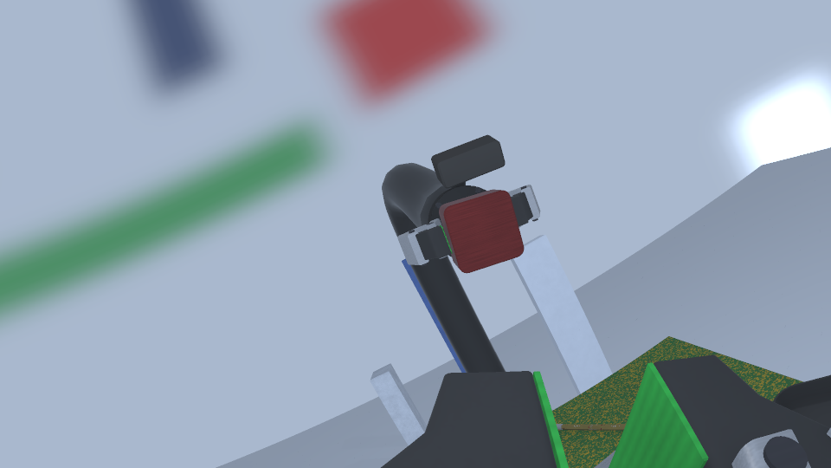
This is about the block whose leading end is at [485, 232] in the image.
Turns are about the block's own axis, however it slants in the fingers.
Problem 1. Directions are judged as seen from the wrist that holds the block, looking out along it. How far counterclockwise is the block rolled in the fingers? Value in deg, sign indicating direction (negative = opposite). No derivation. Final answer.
+4
